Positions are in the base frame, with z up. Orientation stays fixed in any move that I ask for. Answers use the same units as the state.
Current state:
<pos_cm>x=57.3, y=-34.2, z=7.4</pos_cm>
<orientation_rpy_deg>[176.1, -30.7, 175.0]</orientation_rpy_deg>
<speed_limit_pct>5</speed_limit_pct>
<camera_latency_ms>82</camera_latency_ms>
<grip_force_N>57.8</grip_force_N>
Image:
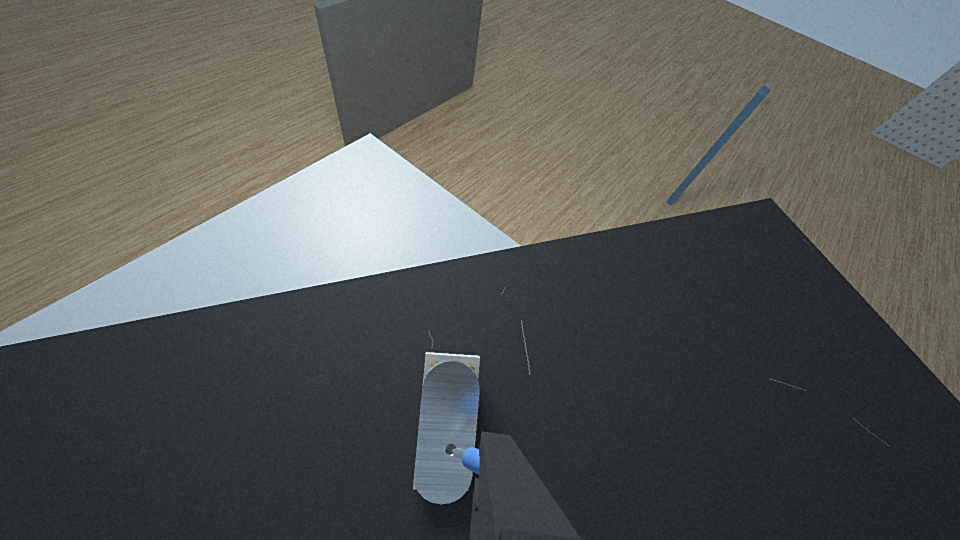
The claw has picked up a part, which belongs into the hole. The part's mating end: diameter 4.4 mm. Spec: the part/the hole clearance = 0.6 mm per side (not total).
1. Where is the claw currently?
x=57.3, y=-34.2, z=7.4
